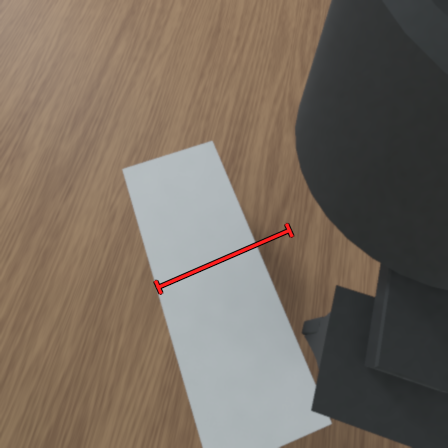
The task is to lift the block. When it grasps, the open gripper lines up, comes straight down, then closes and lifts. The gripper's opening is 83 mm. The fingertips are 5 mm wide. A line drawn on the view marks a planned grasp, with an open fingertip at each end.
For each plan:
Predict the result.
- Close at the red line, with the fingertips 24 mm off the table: It's held firmly, and lifts cleanly.
